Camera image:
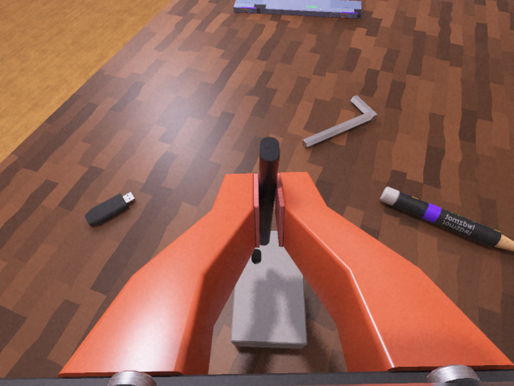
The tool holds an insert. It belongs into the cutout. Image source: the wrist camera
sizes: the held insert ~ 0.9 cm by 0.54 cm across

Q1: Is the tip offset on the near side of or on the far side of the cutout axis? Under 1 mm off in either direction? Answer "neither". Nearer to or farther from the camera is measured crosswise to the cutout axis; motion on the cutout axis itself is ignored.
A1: Near side

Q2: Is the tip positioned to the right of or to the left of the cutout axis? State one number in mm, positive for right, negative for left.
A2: 3.7

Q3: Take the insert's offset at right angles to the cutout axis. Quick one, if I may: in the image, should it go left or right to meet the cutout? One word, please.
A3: left

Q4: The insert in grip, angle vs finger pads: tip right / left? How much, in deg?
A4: Left, 2°

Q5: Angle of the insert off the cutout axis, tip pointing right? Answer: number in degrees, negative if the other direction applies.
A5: -1

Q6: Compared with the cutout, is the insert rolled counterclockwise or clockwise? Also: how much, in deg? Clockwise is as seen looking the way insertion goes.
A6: Counterclockwise, 3°
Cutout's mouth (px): (256, 256)
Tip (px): (263, 236)
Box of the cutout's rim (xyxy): [251, 249, 261, 264]
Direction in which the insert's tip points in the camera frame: [0.00, 0.53, 0.85]
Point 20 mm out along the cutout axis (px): (255, 243)
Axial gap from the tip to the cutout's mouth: 44.1 mm
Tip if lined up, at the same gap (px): (255, 222)
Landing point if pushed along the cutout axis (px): (263, 267)
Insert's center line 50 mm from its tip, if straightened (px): (264, 167)
